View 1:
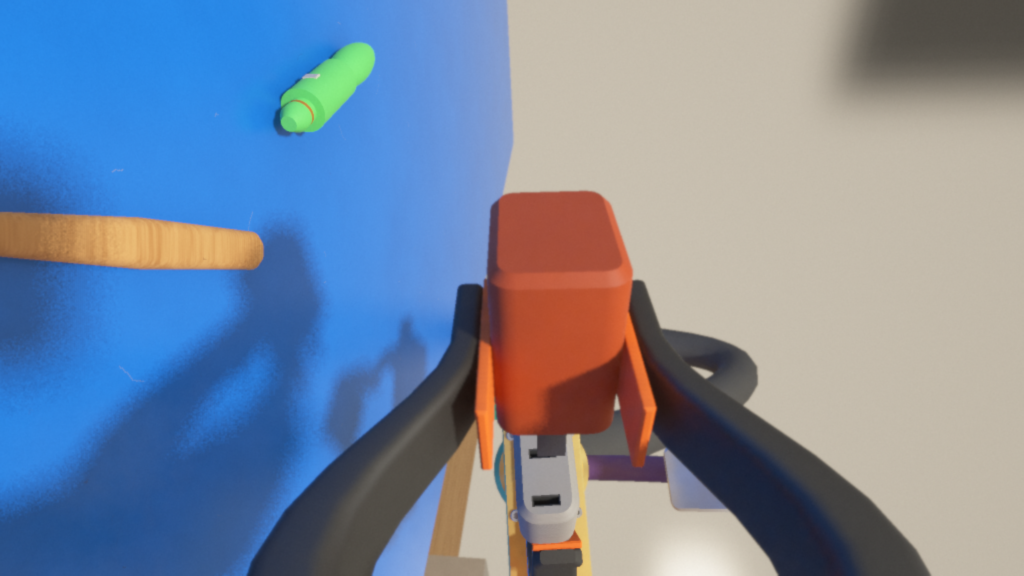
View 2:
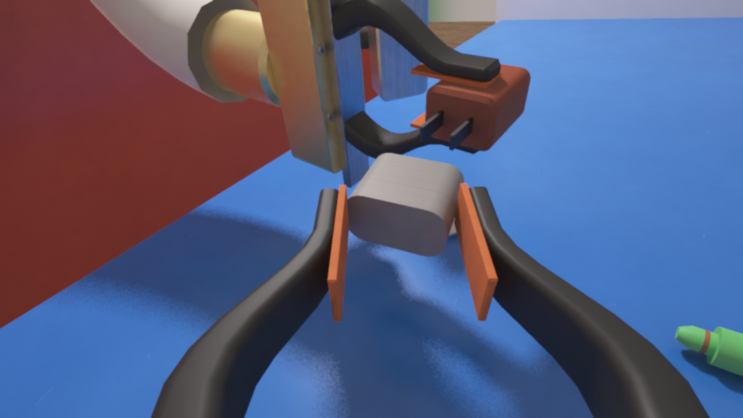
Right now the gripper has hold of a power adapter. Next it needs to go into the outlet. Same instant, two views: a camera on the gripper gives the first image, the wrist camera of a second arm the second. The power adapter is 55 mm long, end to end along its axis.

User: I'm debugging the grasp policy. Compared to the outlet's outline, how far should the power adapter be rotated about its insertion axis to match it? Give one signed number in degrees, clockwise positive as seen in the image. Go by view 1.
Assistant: -2°
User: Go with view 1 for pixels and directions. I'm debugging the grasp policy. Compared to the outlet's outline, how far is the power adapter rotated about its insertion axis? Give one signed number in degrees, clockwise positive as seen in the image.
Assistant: 2°
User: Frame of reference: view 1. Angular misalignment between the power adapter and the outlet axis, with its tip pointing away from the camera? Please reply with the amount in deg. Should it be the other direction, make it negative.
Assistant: -15
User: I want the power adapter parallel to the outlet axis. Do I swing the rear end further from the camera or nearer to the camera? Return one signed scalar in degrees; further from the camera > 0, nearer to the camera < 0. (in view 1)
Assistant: -15
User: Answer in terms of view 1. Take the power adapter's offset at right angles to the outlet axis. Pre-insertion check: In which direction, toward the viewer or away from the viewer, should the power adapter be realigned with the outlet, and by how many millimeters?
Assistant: Toward the viewer, 2.2 mm
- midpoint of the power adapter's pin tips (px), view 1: (549, 431)
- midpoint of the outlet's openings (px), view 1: (544, 476)
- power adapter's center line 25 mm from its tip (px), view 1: (551, 354)
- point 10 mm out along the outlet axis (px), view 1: (544, 463)
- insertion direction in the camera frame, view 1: [0.04, 0.62, 0.79]
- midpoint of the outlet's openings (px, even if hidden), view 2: (410, 176)
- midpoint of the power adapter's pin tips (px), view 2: (435, 138)
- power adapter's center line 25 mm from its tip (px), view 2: (465, 112)
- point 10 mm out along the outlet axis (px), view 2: (418, 161)
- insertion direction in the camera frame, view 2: [-0.37, 0.60, -0.71]
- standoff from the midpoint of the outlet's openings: 25.4 mm
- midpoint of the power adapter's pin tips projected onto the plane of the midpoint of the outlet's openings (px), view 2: (416, 174)
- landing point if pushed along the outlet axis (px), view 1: (548, 468)
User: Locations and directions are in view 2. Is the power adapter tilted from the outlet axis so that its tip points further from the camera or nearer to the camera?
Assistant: further
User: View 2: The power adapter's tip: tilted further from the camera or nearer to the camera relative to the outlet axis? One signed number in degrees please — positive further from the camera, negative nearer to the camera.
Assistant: 7
